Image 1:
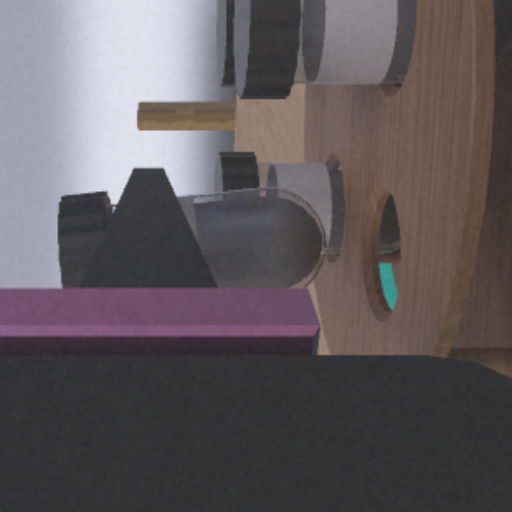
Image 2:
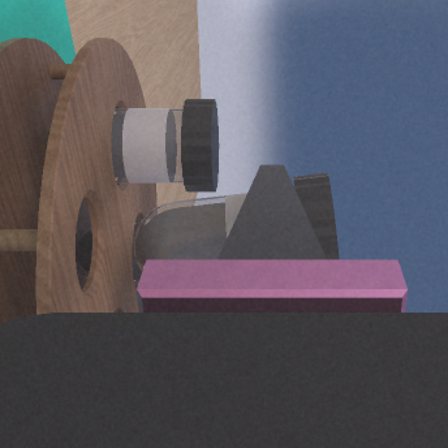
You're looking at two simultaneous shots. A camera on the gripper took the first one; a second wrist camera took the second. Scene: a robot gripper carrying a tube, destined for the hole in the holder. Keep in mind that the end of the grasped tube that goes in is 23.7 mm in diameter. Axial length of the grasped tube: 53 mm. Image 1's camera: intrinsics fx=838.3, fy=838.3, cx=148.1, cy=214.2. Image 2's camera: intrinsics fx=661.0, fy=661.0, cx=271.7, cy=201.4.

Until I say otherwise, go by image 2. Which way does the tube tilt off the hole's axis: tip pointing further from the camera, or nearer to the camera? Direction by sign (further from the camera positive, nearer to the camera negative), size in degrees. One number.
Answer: 3
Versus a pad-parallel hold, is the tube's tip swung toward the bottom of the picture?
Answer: Yes
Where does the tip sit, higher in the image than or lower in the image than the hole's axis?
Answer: Lower
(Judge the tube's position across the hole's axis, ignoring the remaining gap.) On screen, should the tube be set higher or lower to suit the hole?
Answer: higher
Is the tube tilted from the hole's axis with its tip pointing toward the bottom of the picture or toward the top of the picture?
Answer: Down
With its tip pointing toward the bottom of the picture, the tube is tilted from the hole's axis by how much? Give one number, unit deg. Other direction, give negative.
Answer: 6
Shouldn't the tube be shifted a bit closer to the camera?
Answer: Yes
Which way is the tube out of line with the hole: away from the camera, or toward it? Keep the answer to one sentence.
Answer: It is out of line away from the camera.
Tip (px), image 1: (324, 238)
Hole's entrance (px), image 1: (379, 252)
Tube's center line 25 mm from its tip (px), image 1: (204, 250)
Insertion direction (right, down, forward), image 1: [1.00, 0.00, 0.00]
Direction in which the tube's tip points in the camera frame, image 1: [0.99, -0.11, -0.06]
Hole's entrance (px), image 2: (91, 244)
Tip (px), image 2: (136, 250)
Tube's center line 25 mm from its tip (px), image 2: (228, 239)
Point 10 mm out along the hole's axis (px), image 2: (129, 244)
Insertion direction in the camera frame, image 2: [-1.00, 0.00, 0.00]
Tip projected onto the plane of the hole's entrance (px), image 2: (93, 250)
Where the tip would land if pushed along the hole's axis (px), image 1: (379, 238)
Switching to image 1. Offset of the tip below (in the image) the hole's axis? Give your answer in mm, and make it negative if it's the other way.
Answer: -2.9
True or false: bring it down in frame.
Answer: True
